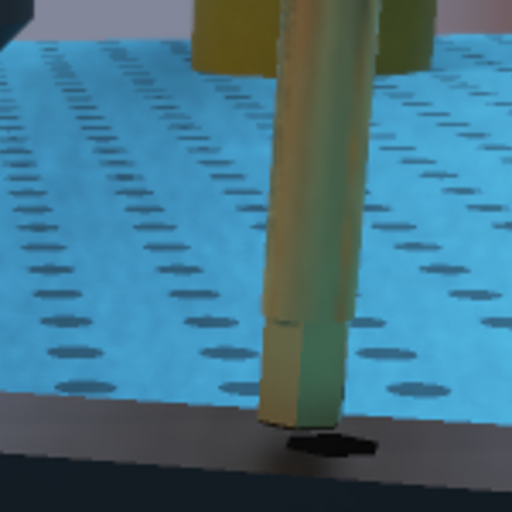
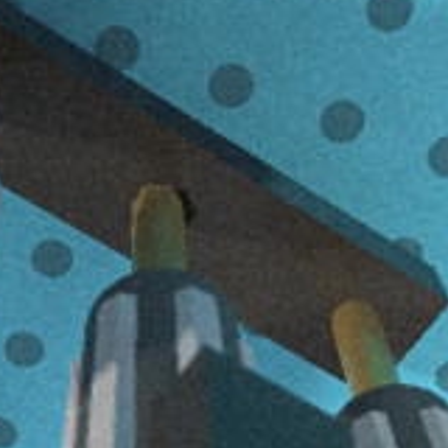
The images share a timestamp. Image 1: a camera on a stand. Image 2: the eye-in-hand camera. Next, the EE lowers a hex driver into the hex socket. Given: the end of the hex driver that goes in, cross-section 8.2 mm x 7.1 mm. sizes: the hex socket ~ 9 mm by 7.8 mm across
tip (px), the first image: (299, 423)
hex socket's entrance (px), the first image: (331, 445)
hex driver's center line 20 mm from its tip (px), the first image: (315, 203)
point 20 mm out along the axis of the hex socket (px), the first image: (348, 225)
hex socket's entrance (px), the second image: (170, 211)
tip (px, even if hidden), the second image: (157, 203)
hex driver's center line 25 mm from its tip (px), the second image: (159, 266)
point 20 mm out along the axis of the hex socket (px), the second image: (171, 263)
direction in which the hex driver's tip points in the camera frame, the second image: [-0.01, -0.47, 0.88]
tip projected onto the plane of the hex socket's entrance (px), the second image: (157, 199)
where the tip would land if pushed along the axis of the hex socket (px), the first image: (298, 441)
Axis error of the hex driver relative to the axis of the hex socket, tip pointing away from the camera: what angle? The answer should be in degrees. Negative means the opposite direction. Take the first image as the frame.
-1
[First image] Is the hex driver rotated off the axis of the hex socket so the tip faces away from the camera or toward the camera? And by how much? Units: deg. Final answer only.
1 degree toward
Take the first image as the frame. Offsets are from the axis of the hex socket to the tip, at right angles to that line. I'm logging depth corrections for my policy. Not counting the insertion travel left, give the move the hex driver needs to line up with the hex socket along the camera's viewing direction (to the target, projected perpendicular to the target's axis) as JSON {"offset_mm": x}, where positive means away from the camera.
{"offset_mm": -0.9}
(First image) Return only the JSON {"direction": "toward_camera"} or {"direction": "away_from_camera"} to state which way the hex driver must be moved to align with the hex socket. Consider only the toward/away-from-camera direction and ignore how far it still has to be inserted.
{"direction": "toward_camera"}
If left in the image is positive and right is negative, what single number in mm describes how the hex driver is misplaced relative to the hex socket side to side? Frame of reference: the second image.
+2.1 mm
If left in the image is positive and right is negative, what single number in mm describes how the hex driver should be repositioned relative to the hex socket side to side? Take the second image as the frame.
-2.1 mm
